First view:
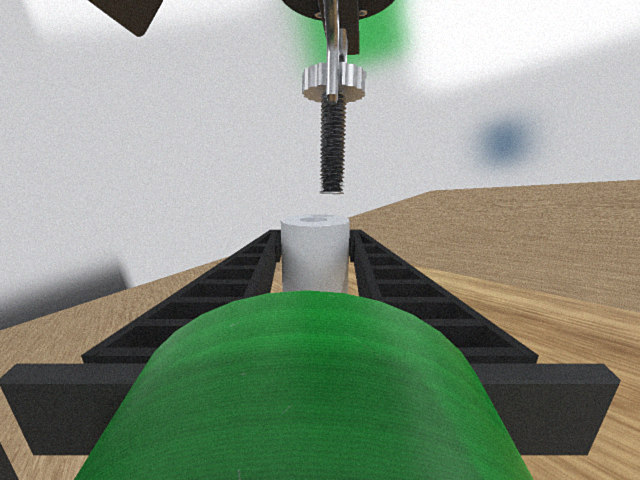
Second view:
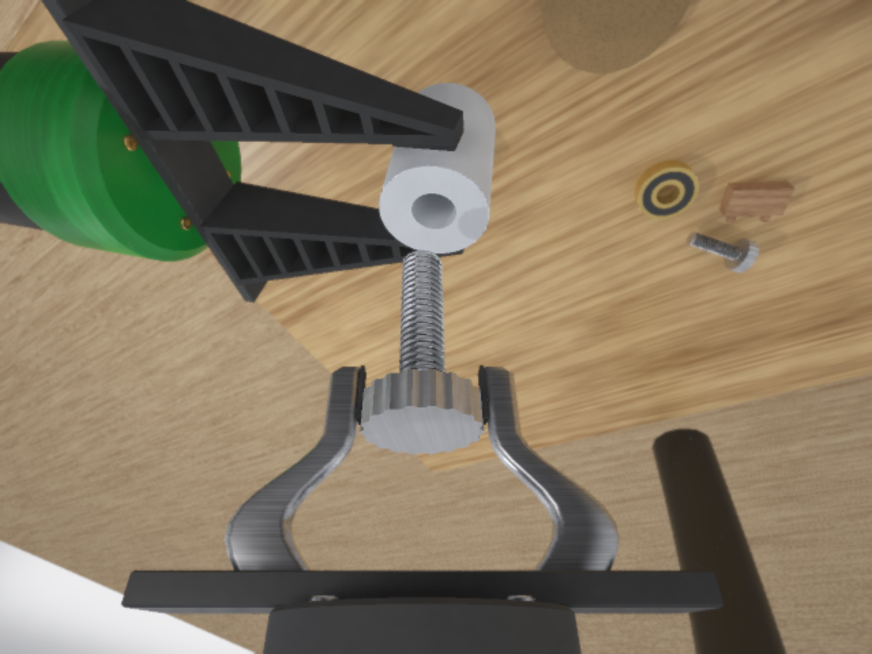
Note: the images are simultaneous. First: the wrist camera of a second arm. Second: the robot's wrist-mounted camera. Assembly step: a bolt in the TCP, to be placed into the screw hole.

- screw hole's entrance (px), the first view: [313, 219]
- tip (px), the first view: [331, 193]
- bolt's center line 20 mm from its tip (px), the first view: [332, 149]
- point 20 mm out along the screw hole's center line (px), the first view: [313, 177]
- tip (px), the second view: [422, 263]
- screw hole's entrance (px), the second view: [433, 211]
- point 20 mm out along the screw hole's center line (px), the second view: [425, 261]
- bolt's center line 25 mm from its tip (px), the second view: [422, 332]
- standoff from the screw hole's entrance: 12.6 mm
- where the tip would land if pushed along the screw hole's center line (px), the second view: [427, 233]
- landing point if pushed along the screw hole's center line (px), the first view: [331, 220]
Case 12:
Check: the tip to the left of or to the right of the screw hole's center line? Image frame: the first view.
right
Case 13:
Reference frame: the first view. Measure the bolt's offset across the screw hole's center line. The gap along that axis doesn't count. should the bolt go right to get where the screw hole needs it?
no
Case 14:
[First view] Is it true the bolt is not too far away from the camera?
Yes
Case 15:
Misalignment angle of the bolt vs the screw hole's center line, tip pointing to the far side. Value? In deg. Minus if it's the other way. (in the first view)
-7
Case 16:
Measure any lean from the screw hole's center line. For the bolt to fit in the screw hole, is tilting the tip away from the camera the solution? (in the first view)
Yes
